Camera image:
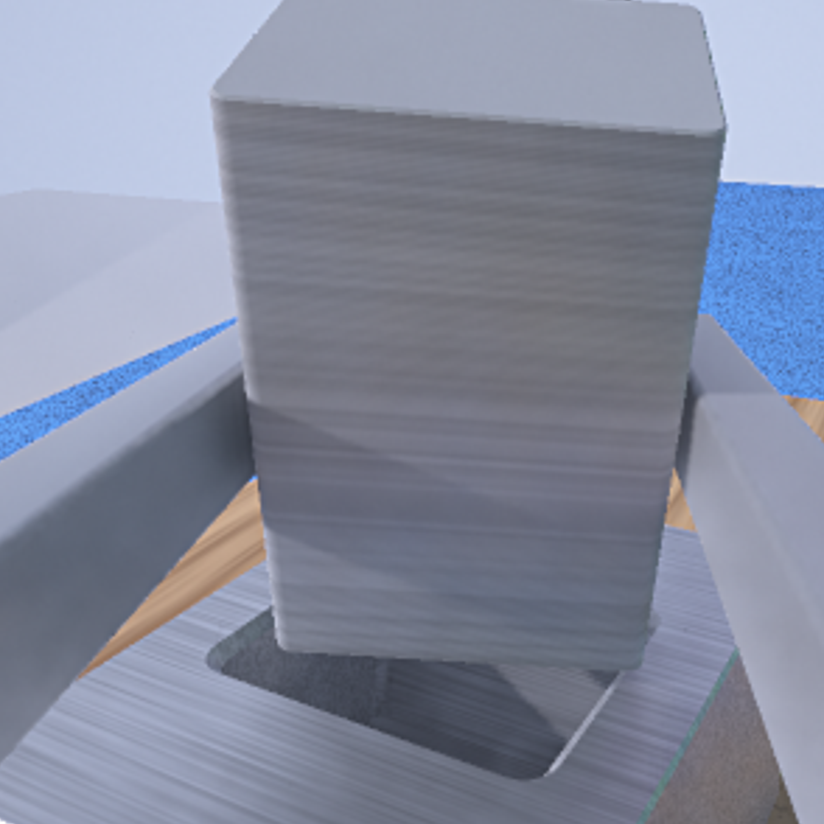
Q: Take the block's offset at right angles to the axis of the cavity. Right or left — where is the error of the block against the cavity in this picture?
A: Right
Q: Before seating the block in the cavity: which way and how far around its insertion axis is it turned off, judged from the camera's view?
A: counterclockwise 25°
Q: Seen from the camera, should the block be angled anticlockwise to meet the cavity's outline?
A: No
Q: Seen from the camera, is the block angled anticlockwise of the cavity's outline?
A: Yes
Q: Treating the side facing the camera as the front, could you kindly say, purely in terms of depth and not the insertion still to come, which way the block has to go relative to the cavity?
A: Toward the front
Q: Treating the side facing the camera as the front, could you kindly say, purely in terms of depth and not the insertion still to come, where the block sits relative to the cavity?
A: Behind it
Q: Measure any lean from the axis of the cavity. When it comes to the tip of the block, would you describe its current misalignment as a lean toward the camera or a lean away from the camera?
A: Away
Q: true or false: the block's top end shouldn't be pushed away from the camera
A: false
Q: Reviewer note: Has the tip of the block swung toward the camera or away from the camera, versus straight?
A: The tip has swung 21° away from the camera.
